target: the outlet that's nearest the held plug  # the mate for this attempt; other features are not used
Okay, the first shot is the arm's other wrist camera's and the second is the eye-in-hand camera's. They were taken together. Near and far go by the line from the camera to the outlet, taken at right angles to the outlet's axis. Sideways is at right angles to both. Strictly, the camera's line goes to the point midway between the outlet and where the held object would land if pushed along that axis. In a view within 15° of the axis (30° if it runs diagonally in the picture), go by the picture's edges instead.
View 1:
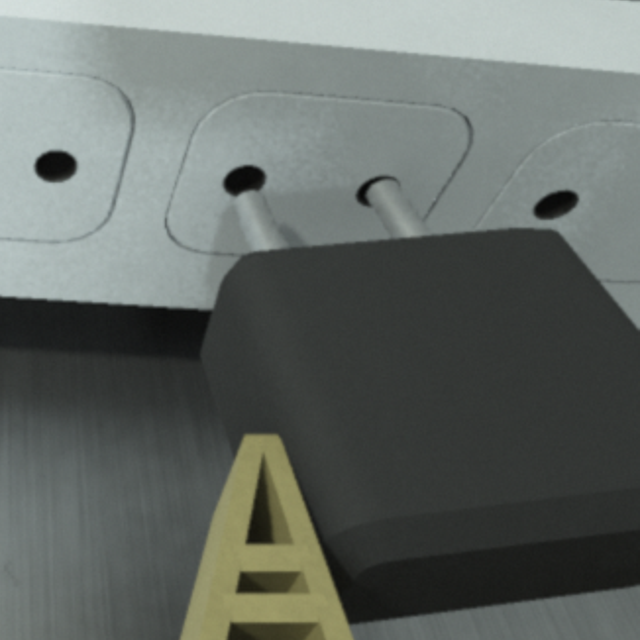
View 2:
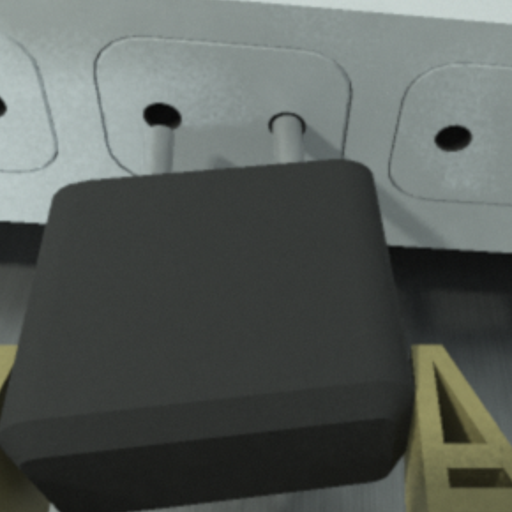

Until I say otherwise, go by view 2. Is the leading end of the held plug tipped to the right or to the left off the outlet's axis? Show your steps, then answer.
Leading end at (224, 128)
30 mm back along its center line: (222, 301)
If it were straight, that would be at (192, 298)
The difference has a component of 30.2 px to the right
At about 8.37 px/mm, that's 30.2 / 8.37 = 3.6 mm
Its back end leans asin(3.6 / 30) = 7° that way, so its leading end points to the left
Answer: left
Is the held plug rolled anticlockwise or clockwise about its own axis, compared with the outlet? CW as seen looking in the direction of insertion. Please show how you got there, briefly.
Across its leading end, its midline runs from (146, 134) to (300, 122)
Matched to the outlet, that would run from (145, 129) to (300, 127)
So it's rolled about 6° anticlockwise
Answer: anticlockwise
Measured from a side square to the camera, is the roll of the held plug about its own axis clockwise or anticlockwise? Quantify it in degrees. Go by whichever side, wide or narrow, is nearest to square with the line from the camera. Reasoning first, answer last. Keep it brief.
Across its leading end, its midline runs from (146, 134) to (300, 122)
Square to the camera, that would run from (145, 127) to (300, 129)
So it's rolled about 7° anticlockwise
Answer: anticlockwise, 7°
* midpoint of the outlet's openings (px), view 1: (311, 186)
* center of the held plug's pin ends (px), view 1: (314, 193)
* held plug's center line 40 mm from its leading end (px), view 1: (466, 474)
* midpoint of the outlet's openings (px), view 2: (225, 121)
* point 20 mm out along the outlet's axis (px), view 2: (206, 223)
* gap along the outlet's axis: 1.4 mm
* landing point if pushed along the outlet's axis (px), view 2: (225, 122)
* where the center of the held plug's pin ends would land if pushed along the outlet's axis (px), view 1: (311, 186)
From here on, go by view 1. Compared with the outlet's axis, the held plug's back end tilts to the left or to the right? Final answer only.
right
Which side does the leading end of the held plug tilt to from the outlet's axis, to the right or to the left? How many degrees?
left, 5°
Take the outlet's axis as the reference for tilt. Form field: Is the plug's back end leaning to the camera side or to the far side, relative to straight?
The back end leans 5° to the far side.
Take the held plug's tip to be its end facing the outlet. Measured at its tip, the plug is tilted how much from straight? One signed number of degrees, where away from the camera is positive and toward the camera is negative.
-5°
